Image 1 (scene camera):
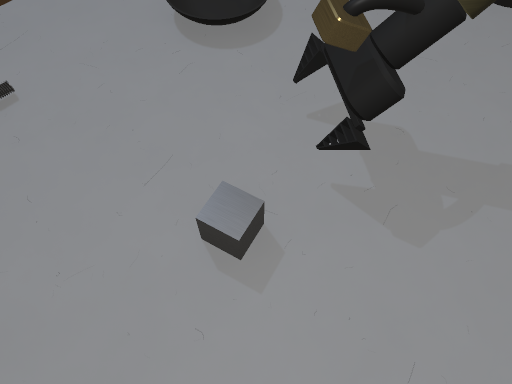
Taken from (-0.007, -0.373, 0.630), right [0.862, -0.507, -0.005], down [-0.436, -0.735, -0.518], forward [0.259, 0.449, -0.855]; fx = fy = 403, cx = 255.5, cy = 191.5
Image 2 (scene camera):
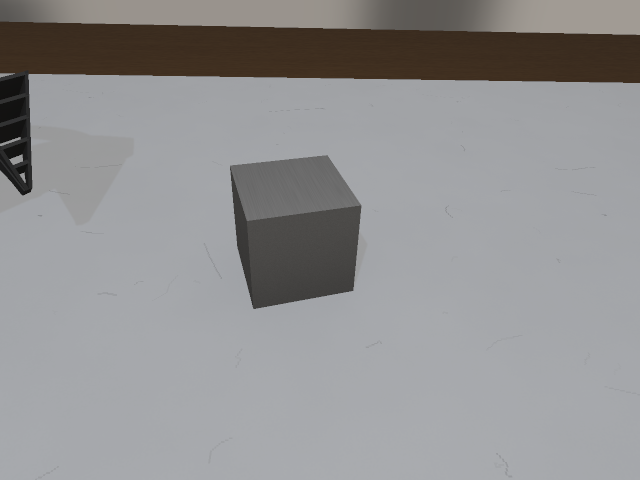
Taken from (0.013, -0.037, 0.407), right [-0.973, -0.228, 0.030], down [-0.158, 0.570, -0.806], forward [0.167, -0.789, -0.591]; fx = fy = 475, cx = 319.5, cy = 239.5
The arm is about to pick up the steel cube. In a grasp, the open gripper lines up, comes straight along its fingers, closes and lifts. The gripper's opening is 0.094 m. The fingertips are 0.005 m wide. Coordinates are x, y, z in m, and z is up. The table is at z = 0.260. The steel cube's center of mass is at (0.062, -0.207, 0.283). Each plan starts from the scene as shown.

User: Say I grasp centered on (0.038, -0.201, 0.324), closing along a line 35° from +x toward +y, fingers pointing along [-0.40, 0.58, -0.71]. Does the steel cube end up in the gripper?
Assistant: No

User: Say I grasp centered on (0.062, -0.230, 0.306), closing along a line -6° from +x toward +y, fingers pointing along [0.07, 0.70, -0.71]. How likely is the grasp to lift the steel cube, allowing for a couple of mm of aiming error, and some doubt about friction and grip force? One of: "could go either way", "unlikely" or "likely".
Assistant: unlikely
